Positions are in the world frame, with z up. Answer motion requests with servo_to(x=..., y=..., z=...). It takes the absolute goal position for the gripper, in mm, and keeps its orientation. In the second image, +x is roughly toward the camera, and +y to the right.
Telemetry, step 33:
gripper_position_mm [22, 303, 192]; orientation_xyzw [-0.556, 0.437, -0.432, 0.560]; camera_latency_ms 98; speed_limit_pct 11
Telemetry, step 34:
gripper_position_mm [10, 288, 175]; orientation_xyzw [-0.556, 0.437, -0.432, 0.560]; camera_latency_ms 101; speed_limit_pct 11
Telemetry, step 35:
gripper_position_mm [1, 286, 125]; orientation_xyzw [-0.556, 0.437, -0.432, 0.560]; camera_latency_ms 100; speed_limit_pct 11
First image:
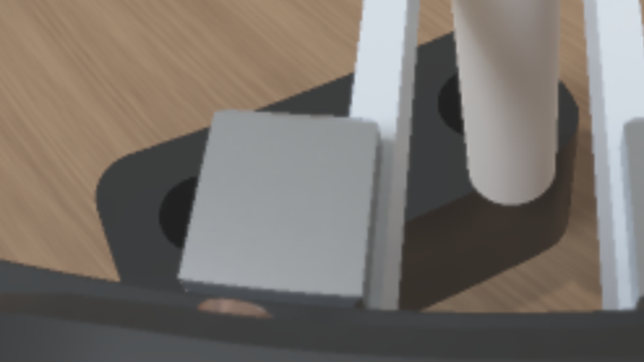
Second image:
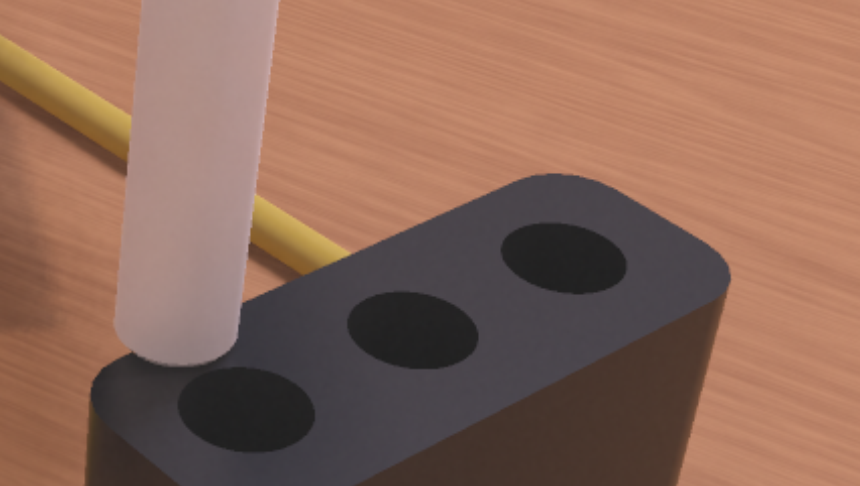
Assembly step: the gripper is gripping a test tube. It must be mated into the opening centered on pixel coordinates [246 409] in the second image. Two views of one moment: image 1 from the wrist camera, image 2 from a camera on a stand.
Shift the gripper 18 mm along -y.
servo_to(x=1, y=268, z=125)

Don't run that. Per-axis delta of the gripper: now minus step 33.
[-21, -17, -67]

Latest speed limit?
11%

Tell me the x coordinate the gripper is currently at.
1 mm
